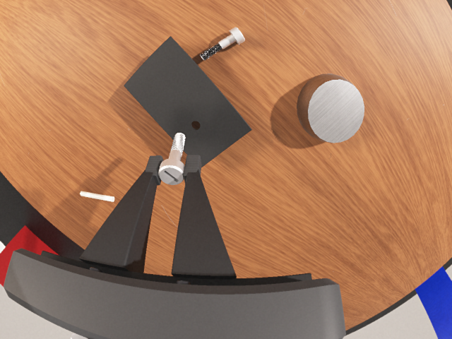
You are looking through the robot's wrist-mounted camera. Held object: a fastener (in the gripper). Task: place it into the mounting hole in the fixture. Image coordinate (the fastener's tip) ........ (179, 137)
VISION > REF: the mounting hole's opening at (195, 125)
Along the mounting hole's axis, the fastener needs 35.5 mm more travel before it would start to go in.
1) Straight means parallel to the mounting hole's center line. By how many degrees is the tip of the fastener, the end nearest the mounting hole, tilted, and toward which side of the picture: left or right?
5° to the left
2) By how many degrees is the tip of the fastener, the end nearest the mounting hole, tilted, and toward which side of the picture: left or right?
5° to the left
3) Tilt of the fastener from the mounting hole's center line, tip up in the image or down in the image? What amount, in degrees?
15° up
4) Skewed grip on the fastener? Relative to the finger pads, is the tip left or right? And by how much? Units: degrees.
3° left
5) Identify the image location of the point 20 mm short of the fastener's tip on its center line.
(175, 154)
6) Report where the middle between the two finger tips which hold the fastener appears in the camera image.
(175, 160)
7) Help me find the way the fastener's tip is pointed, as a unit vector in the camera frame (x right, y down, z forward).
[-0.04, -0.67, 0.74]
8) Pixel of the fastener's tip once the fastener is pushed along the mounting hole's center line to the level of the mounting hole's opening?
(190, 124)
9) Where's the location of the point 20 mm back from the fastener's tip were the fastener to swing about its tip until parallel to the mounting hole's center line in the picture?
(171, 147)
